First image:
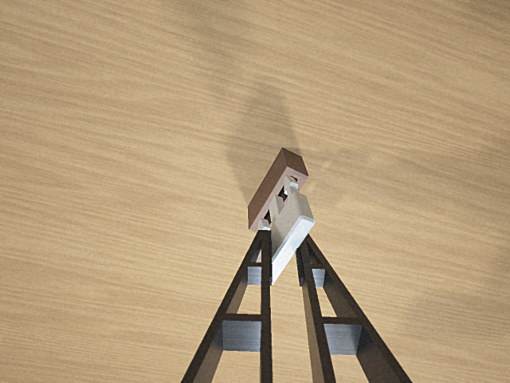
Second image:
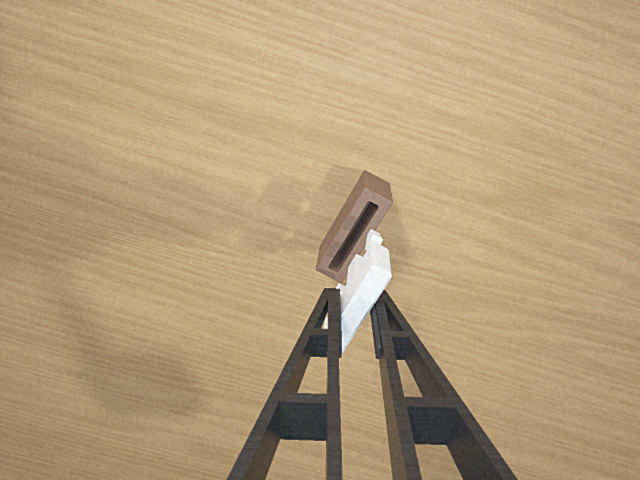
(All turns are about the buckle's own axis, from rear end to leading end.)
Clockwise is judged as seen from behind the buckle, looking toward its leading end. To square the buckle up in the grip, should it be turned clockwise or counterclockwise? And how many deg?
counterclockwise, 25 deg

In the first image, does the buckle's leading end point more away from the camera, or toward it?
away

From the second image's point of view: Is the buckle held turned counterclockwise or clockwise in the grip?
clockwise
